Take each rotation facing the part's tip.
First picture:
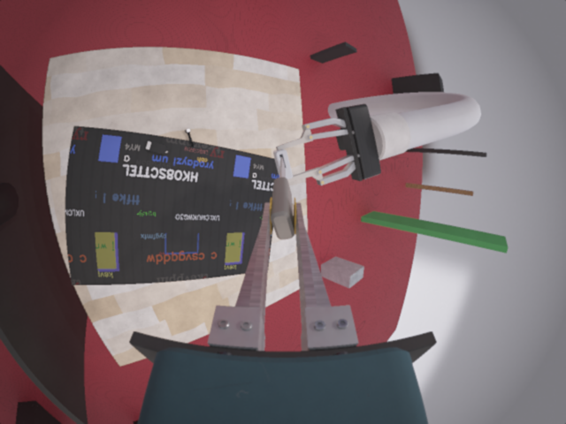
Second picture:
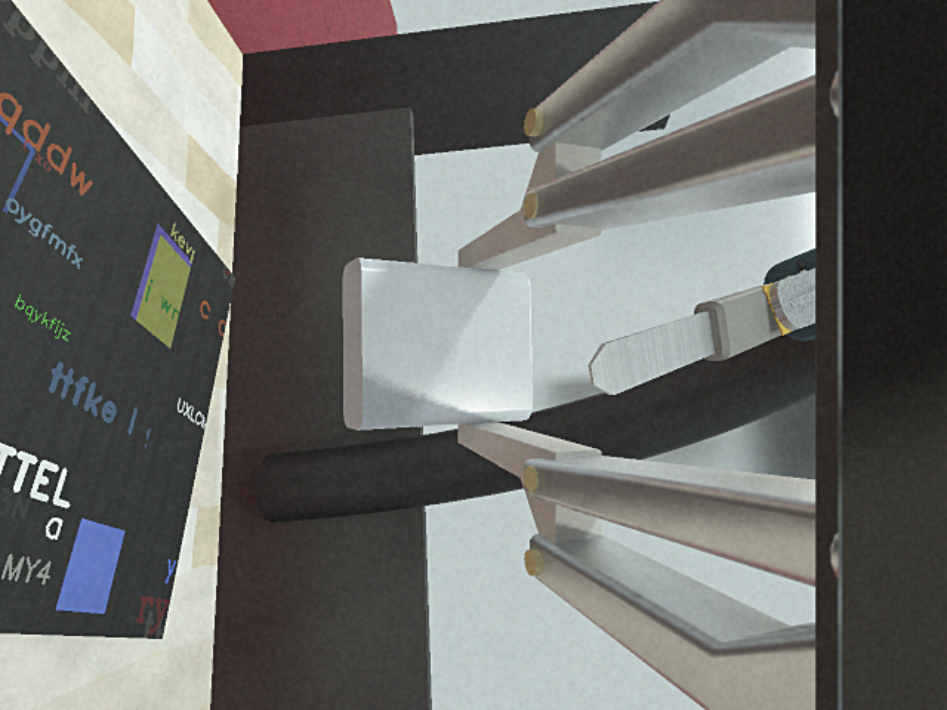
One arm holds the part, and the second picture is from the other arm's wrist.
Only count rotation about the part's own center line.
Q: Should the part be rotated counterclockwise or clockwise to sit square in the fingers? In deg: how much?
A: 14° counterclockwise

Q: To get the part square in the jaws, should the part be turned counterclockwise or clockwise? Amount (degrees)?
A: 14° counterclockwise

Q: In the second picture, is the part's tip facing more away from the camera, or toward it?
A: Toward
